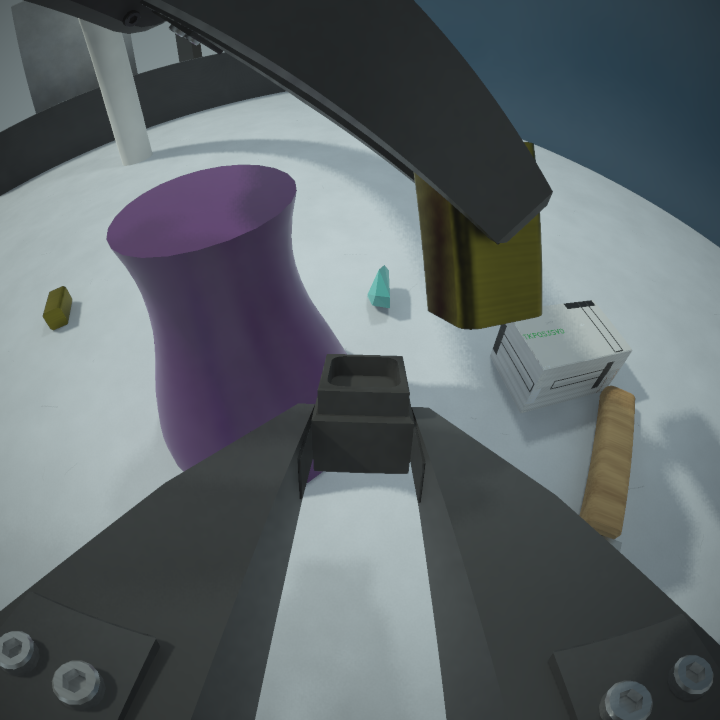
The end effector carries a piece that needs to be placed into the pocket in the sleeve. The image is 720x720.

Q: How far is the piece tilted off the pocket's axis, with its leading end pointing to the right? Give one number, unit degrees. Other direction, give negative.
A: +9

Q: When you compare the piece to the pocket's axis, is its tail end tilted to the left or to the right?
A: Left

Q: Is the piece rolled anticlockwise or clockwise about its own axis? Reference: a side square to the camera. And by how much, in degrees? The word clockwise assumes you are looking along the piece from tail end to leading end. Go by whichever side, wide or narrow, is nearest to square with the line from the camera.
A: Anticlockwise, 31°

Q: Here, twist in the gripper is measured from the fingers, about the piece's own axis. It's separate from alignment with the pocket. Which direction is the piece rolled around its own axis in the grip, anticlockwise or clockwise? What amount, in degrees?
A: Anticlockwise, 21°

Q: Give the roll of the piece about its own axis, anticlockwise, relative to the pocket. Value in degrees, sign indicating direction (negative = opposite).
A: +16

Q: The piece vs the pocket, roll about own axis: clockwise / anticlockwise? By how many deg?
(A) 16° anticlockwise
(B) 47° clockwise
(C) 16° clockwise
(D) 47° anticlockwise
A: A

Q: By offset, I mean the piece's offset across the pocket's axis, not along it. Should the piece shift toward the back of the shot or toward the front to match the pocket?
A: Toward the back

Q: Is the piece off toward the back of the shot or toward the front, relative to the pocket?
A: Toward the front

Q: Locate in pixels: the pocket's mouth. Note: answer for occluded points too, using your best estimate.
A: (364, 370)

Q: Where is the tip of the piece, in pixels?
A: (483, 311)

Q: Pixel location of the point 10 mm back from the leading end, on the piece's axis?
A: (480, 254)

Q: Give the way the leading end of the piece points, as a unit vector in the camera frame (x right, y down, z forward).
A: [0.13, 0.92, 0.37]

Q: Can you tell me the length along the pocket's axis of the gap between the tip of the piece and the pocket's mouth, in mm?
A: 24 mm

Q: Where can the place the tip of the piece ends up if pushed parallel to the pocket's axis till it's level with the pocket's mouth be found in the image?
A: (465, 424)
